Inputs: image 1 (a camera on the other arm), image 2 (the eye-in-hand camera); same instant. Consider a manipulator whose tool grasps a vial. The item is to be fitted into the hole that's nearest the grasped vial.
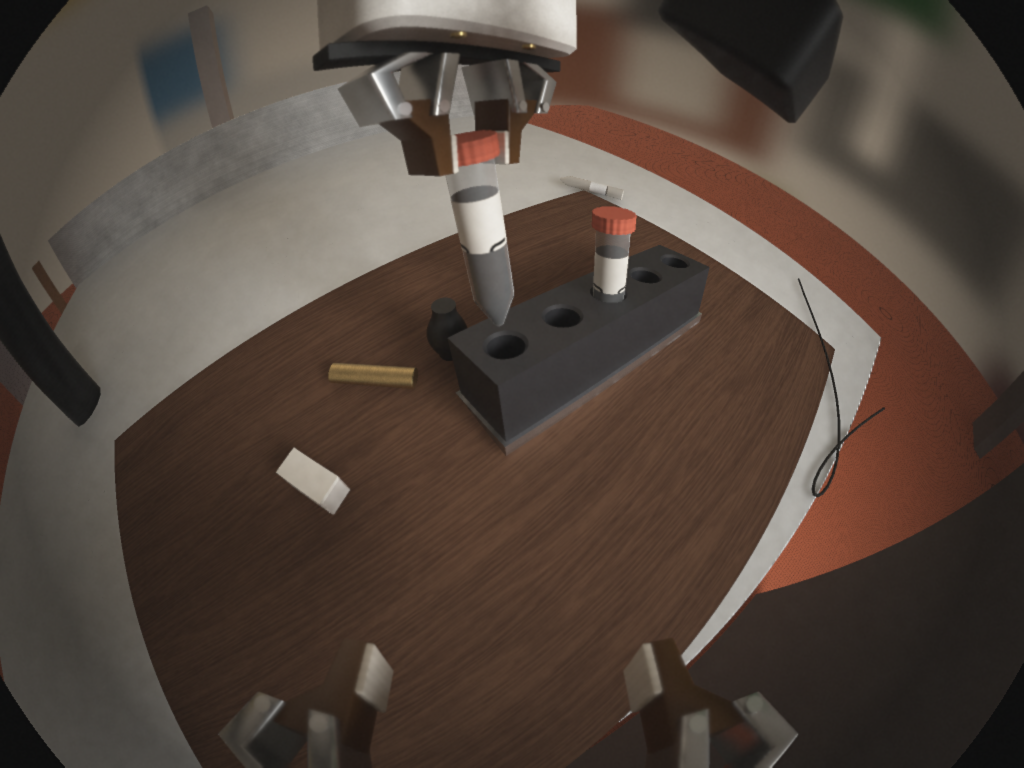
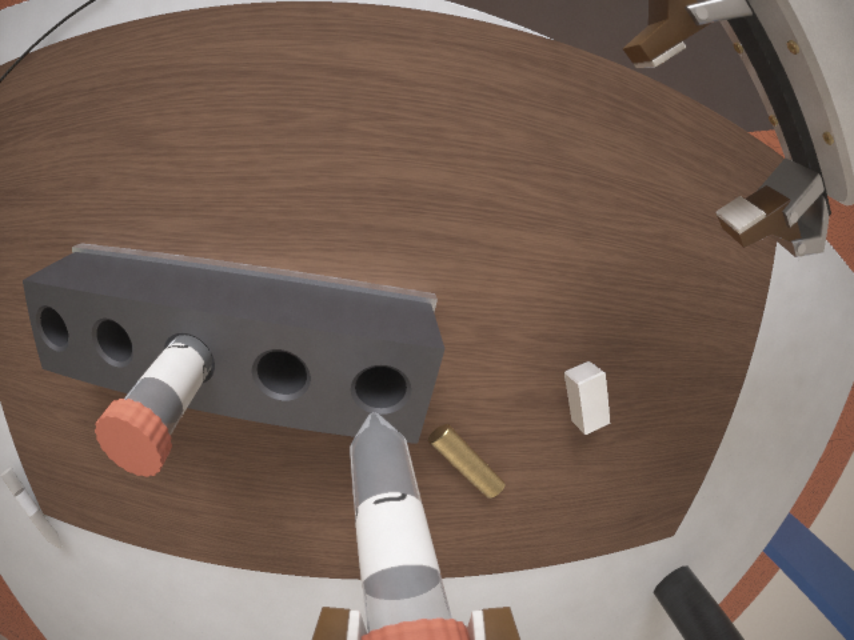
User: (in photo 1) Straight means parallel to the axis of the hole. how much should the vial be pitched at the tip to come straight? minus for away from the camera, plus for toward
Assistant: +5°
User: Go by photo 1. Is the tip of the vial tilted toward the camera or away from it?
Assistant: away
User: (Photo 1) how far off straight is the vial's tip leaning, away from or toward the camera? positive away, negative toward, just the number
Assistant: +5°
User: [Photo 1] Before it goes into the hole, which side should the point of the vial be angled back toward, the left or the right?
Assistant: It should be angled back toward the left.
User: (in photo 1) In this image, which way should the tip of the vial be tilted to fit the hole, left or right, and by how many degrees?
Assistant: Left, 3 degrees
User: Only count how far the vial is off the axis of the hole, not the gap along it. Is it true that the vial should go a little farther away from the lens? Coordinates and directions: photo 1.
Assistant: No
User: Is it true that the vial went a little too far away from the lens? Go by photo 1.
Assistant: Yes
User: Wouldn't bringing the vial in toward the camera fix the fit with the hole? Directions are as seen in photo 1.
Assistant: Yes
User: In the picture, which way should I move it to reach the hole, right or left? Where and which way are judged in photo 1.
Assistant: right
